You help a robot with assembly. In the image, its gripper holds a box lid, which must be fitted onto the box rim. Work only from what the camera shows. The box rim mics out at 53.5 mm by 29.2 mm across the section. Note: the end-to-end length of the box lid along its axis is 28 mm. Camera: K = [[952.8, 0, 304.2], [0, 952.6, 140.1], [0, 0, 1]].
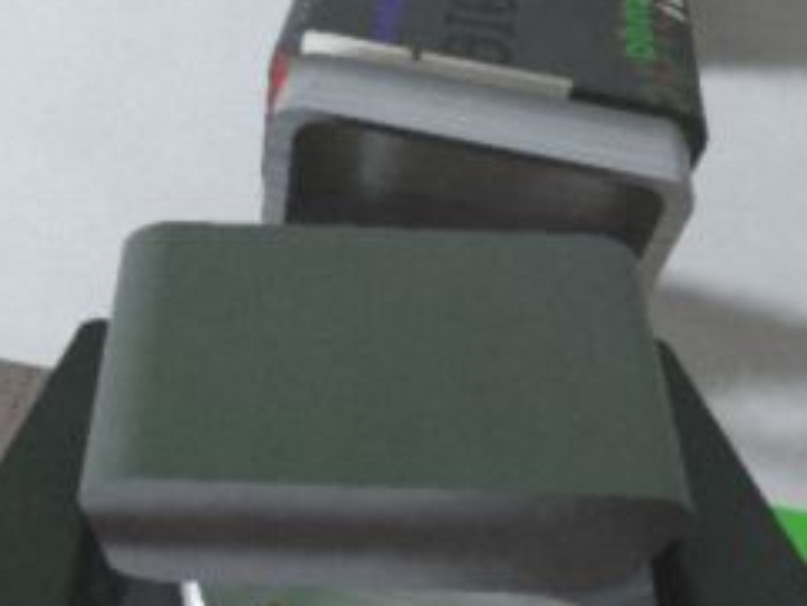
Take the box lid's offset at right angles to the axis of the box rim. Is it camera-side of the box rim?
No.
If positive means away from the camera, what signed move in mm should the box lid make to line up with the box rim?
-1.2 mm
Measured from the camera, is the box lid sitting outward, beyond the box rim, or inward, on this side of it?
Outward
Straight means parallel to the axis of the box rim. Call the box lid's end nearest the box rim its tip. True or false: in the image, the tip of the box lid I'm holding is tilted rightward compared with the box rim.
False
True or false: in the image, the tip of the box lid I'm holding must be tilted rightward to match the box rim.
True
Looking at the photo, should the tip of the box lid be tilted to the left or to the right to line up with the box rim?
To the right.
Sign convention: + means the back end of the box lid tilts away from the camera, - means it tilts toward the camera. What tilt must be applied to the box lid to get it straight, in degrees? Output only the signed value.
-8.6
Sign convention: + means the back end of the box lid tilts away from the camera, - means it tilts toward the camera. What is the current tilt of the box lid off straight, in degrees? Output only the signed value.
+8.6
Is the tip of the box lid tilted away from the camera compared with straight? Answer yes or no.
no
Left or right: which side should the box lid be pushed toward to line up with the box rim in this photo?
right
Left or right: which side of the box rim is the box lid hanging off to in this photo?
left
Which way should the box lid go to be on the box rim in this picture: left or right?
right
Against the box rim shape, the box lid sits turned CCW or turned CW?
CCW
